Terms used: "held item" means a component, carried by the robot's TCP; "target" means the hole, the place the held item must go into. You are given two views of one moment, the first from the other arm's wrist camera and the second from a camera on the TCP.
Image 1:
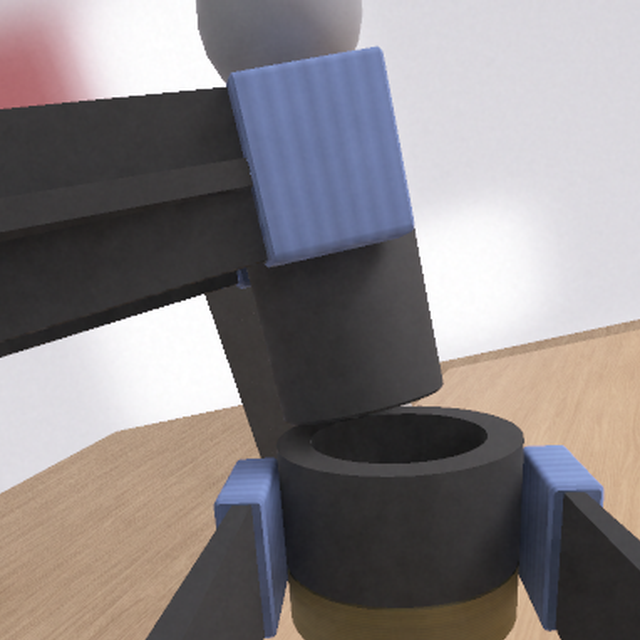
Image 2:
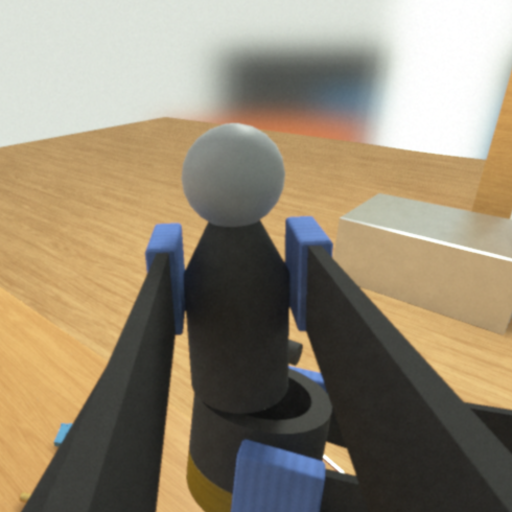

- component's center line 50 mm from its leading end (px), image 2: (233, 200)
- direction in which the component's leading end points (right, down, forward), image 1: [0.23, 0.94, 0.25]
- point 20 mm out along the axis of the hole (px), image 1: (394, 300)
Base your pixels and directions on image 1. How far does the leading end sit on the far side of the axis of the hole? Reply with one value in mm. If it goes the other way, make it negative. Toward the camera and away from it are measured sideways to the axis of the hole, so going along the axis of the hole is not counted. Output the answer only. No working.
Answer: 6
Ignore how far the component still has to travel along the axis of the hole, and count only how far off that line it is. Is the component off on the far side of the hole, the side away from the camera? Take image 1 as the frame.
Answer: Yes
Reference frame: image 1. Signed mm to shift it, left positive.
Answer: -5 mm
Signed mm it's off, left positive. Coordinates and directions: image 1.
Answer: 5 mm
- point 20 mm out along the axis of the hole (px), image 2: (271, 323)
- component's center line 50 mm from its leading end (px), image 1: (288, 58)
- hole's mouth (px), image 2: (261, 391)
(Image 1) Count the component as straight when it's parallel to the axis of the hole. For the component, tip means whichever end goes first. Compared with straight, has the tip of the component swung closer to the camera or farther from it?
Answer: closer
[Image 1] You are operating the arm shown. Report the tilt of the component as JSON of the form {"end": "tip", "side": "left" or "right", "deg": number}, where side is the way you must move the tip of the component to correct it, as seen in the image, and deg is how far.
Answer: {"end": "tip", "side": "left", "deg": 10}
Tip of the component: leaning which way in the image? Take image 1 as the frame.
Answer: Right
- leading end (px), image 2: (239, 381)
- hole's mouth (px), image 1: (397, 435)
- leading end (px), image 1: (363, 403)
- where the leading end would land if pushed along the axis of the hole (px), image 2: (237, 394)
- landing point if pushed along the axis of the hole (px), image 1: (364, 427)
